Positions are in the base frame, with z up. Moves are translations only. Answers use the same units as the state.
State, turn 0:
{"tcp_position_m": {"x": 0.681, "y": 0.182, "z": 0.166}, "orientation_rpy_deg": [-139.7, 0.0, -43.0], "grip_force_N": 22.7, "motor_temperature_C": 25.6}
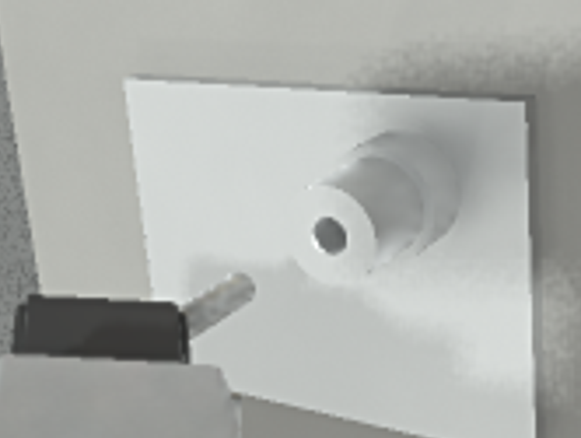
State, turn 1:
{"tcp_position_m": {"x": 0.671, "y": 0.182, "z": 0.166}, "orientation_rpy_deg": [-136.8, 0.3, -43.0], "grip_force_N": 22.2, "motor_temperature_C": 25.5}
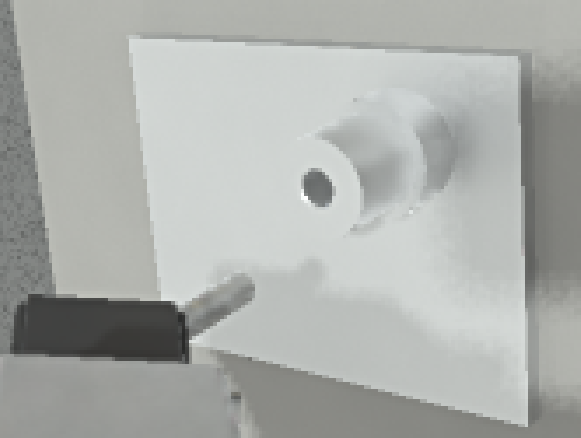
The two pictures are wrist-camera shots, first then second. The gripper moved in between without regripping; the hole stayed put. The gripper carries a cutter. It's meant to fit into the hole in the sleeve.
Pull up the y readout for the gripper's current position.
0.182 m

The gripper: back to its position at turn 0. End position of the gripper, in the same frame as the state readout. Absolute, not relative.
{"x": 0.681, "y": 0.182, "z": 0.166}
